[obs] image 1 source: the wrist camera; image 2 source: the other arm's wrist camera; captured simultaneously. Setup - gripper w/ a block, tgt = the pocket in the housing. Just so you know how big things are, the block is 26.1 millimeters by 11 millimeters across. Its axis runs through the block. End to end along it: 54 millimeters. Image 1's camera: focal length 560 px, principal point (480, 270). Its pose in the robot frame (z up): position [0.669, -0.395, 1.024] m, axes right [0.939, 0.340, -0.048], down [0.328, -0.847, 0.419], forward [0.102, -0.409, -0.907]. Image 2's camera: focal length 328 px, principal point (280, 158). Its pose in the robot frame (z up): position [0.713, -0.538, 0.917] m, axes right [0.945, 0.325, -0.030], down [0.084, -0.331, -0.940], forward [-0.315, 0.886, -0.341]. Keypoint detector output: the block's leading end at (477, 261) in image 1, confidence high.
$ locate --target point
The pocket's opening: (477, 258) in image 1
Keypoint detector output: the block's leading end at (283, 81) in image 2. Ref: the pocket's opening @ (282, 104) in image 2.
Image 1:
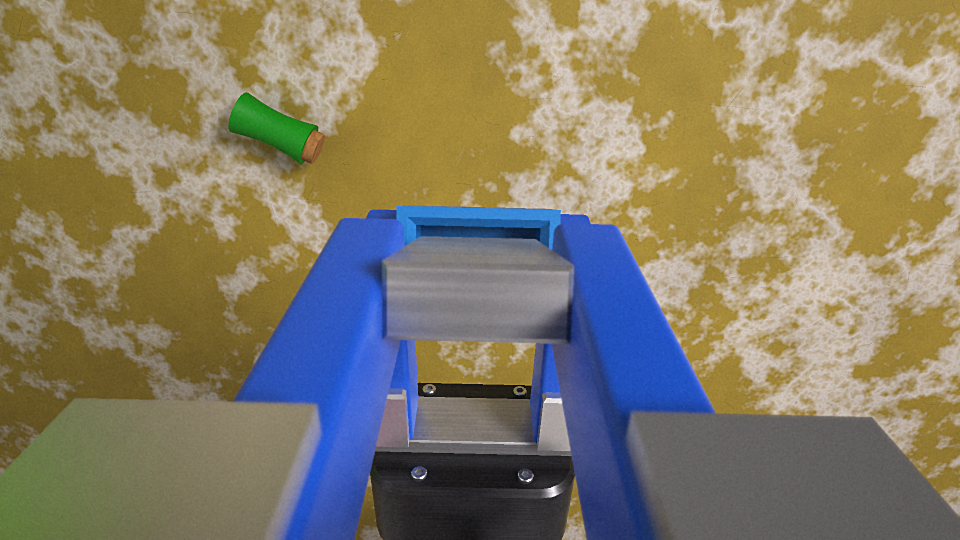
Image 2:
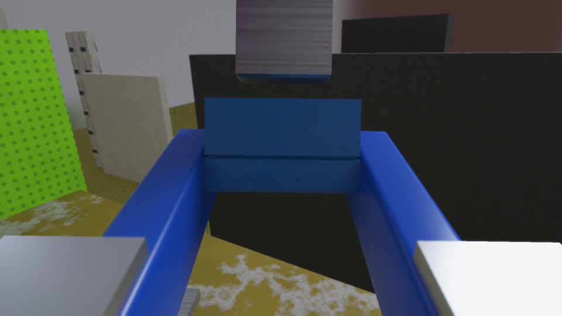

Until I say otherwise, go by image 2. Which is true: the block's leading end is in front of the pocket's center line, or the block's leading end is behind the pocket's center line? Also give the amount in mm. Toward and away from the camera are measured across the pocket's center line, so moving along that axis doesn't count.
0 mm

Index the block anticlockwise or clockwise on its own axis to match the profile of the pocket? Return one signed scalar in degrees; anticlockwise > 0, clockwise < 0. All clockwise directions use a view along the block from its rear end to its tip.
0.0

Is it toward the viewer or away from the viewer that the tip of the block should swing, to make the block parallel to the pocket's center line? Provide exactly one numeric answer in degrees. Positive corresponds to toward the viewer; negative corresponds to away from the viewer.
0.0
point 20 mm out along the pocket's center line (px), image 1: (477, 268)
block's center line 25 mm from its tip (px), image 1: (477, 275)
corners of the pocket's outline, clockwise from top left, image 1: (415, 225), (541, 228), (538, 291), (414, 288)
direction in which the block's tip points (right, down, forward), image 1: [0.00, -0.12, 0.99]
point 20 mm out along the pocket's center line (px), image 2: (283, 34)
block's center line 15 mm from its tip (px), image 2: (284, 28)
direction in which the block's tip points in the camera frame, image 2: [-0.02, 1.00, 0.04]
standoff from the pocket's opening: 7 mm
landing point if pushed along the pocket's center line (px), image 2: (282, 104)
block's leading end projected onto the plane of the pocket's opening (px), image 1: (477, 258)

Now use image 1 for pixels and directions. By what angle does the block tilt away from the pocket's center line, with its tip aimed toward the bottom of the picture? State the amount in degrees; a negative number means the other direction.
0.0

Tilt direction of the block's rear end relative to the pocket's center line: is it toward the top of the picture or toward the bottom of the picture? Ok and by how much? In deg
0.0 deg
